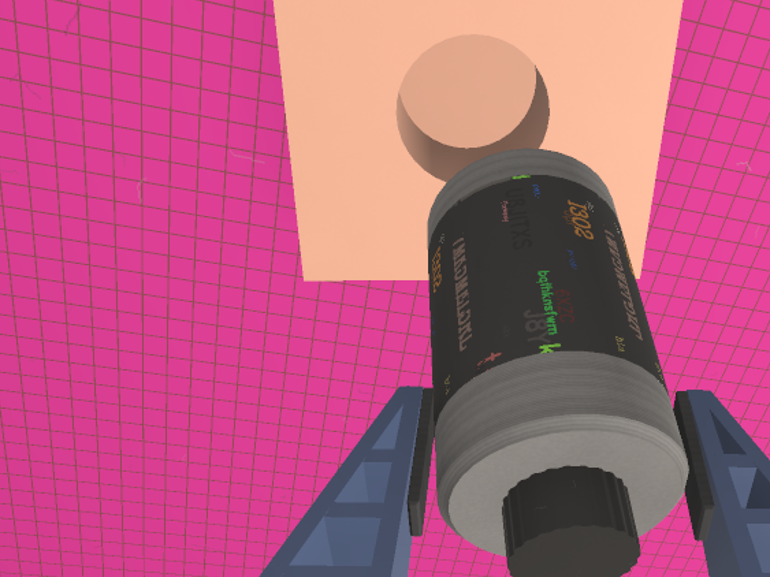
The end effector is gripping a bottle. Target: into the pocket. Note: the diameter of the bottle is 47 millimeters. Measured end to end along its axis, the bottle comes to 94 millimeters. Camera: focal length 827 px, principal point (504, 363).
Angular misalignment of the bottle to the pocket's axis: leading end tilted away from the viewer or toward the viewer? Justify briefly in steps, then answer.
Leading end at (520, 224)
50 mm back along its center line: (544, 373)
If it were straight, that would be at (547, 332)
The difference has a component of 43.1 px away from the viewer
At about 3.97 px/mm, that's 43.1 / 3.97 = 10.9 mm
Its rear end leans asin(10.9 / 50) = 13° that way, so its leading end points toward the viewer
So: toward
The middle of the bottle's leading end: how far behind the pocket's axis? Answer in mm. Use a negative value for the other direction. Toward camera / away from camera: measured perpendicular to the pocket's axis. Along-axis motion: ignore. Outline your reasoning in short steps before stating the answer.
Leading end at (520, 224), pocket at (473, 114)
Gap along the axis ≈ 69.6 mm
Pushed straight in, it lands at (498, 130)
Its miss has a component of 20.5 px away from the viewer
Scale that way ≈ 3.1 px/mm
Offset = 20.5 / 3.1 = 6.6 mm
So: 6.6
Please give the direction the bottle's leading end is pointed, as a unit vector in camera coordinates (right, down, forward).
[-0.09, -0.74, 0.67]
